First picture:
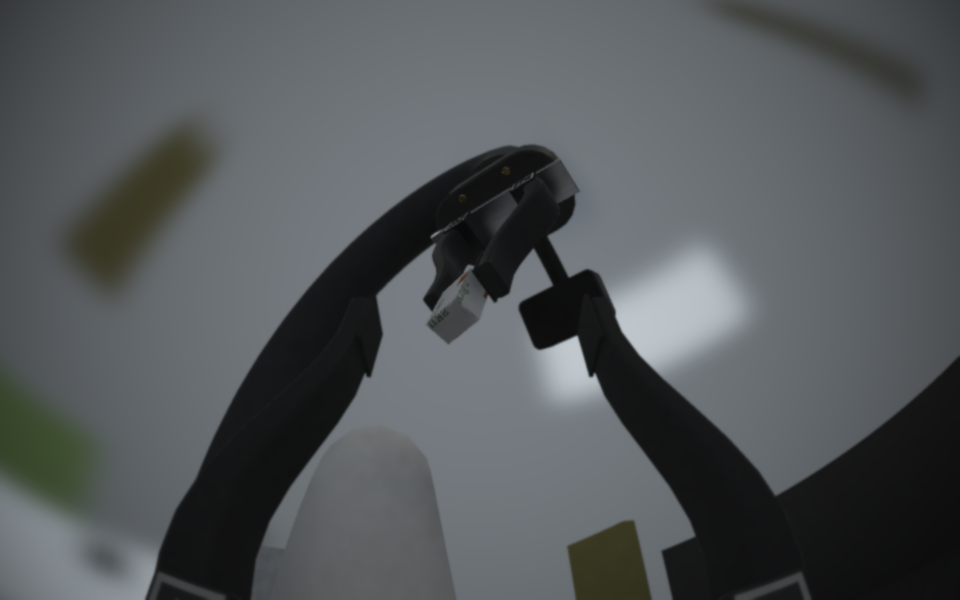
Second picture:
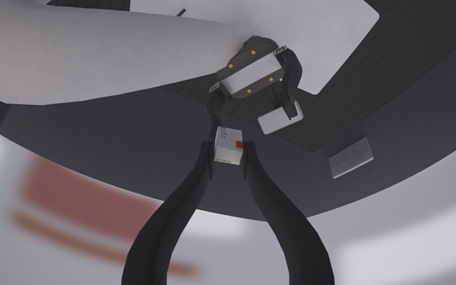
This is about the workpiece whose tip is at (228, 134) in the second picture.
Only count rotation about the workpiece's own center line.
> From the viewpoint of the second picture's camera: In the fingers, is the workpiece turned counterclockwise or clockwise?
clockwise

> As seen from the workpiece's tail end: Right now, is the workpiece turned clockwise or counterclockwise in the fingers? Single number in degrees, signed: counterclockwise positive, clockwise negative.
-12

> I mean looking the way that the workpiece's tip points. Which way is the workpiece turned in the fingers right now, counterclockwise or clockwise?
clockwise

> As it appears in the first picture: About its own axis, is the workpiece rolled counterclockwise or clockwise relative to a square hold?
counterclockwise
